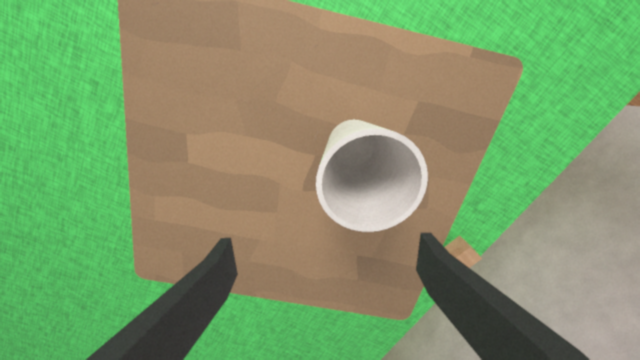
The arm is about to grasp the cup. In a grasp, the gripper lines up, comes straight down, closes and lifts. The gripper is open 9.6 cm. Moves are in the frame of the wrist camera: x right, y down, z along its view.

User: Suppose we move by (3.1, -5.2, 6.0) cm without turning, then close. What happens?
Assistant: It's held firmly, and lifts cleanly.
